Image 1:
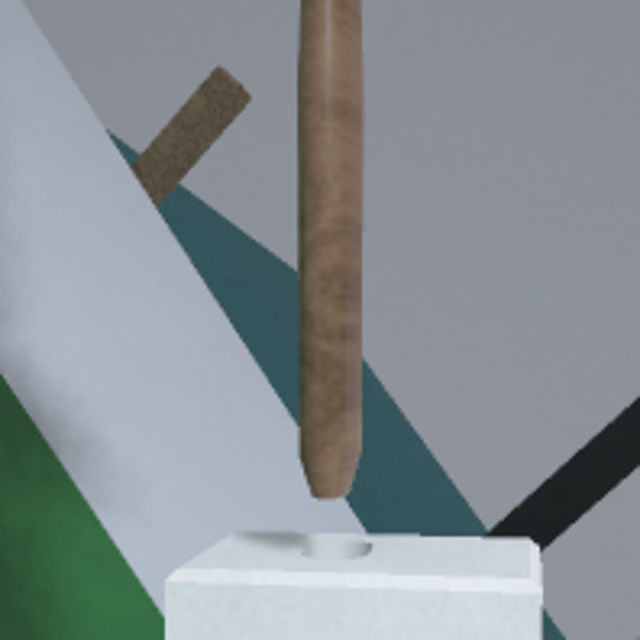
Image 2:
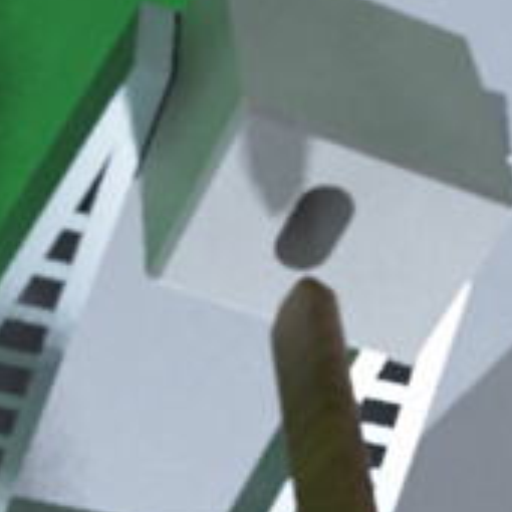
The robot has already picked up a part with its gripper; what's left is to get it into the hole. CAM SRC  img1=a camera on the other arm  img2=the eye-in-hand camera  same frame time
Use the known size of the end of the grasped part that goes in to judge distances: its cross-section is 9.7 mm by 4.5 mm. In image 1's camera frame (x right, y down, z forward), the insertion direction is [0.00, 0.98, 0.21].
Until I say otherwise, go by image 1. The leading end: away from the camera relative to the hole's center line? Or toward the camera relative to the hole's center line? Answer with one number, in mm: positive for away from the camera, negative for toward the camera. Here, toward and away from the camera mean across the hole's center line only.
-5.0
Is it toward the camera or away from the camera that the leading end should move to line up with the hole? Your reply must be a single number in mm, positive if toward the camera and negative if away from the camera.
-5.0
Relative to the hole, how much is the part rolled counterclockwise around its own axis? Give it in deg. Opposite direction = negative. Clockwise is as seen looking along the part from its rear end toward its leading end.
-7
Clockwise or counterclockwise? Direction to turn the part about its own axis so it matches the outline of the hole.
Counterclockwise
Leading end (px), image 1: (330, 495)
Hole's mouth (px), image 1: (338, 549)
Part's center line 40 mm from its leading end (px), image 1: (331, 50)
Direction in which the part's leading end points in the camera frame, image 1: [0.00, 0.98, 0.21]
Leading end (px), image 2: (299, 295)
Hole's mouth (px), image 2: (313, 228)
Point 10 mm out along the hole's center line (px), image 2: (324, 282)
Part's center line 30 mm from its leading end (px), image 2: (331, 482)
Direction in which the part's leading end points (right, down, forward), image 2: [-0.06, -0.62, 0.79]
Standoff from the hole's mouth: 6.1 mm
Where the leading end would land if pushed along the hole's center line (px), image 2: (293, 263)
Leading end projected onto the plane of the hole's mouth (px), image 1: (330, 557)
